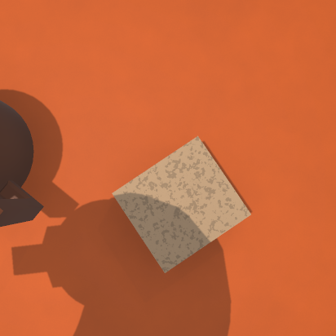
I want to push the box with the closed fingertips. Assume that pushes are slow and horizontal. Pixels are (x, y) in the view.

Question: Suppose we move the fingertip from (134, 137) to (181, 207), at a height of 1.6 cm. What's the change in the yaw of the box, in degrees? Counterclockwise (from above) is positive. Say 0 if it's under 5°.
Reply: 0
